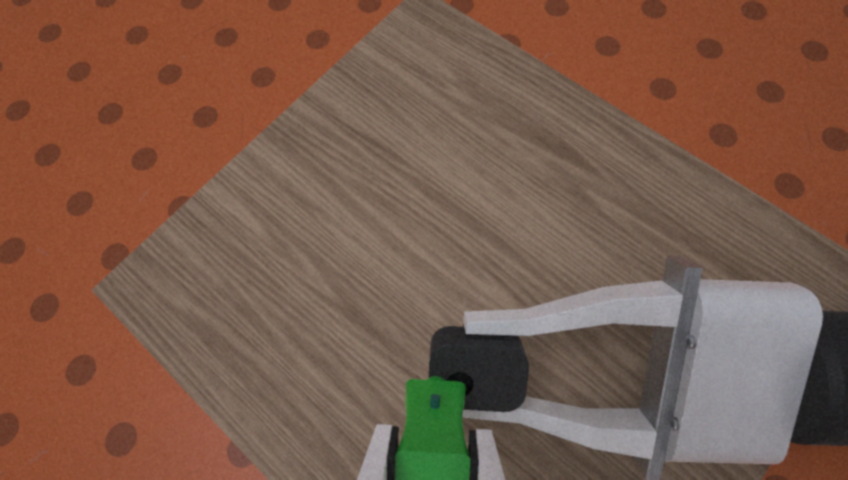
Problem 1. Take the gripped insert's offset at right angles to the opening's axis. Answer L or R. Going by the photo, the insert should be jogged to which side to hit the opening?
R
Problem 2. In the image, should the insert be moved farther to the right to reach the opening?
Yes
